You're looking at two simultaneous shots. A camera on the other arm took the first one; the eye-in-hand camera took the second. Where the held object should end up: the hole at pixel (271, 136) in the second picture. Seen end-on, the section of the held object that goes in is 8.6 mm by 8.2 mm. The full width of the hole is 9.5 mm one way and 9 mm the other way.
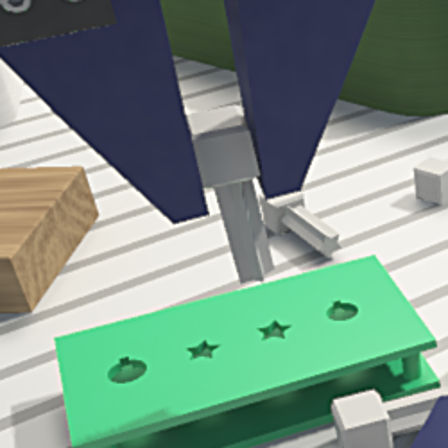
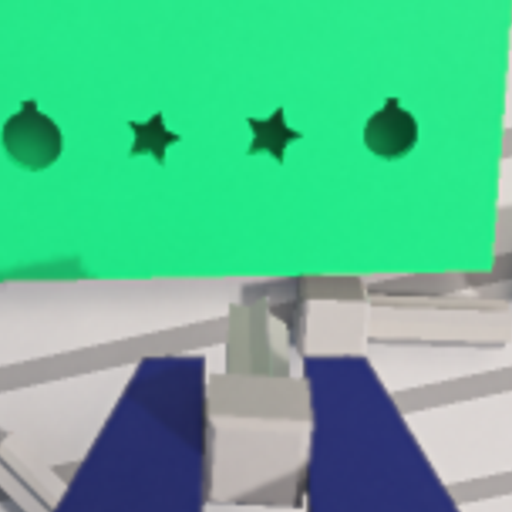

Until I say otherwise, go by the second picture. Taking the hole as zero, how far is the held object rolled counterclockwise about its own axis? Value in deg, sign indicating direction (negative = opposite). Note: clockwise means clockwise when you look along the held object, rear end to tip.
-5
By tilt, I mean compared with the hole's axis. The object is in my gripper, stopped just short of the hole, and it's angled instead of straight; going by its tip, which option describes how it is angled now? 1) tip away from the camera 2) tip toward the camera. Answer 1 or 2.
2
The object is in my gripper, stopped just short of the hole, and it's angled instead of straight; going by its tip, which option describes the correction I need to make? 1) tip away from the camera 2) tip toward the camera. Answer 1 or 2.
1
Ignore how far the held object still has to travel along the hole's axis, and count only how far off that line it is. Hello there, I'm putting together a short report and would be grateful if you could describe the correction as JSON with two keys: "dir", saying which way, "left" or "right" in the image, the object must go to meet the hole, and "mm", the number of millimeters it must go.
{"dir": "right", "mm": 6.3}
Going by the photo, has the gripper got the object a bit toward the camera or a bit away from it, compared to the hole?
A bit away from the camera, 18.1 mm.
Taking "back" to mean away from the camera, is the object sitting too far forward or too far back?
too far back
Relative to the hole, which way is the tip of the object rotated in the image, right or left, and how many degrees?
Right, 2 degrees
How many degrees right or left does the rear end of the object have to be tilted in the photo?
2° right.
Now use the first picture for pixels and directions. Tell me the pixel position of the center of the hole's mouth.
(274, 330)
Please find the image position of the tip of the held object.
(254, 273)
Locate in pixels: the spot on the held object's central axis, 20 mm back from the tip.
(234, 195)
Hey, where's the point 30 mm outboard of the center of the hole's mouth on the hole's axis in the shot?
(251, 228)
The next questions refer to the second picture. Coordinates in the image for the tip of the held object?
(254, 322)
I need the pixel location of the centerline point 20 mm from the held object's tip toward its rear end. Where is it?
(255, 392)
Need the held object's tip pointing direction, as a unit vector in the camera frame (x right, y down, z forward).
[0.00, -0.45, 0.89]
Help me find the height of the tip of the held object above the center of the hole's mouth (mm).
28.7 mm
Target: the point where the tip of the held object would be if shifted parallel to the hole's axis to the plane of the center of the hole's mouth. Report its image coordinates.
(247, 251)
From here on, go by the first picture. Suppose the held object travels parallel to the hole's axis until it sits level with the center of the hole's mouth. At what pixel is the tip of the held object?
(277, 374)
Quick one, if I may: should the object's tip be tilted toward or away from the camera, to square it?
Toward
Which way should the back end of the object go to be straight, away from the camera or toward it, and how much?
Away from the camera, 3 degrees.
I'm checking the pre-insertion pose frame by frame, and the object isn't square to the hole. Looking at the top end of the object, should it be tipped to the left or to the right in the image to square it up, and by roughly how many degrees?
To the right, about 2°
